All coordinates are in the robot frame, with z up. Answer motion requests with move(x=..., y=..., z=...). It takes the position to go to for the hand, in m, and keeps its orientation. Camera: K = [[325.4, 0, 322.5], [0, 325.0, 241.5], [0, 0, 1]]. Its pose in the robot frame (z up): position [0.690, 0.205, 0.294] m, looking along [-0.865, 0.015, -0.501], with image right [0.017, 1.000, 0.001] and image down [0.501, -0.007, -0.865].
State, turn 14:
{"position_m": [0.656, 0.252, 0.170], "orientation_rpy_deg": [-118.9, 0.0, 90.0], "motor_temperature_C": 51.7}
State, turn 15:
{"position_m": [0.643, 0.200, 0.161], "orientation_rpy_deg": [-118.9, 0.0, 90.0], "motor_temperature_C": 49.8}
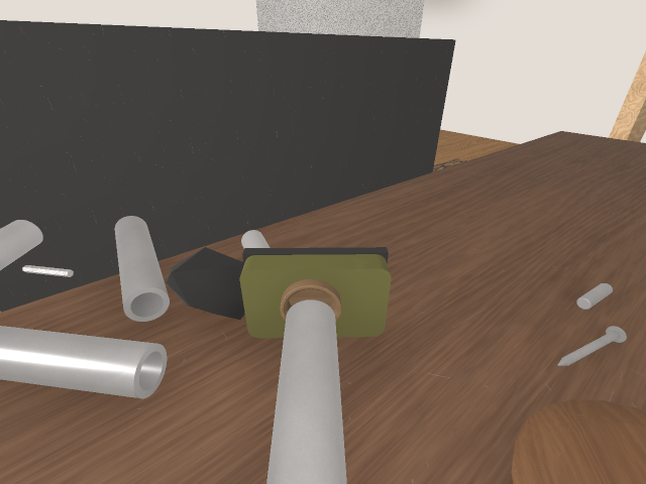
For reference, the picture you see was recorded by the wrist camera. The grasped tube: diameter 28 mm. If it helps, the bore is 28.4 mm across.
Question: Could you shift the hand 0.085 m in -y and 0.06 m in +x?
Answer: move(x=0.703, y=0.115, z=0.161)
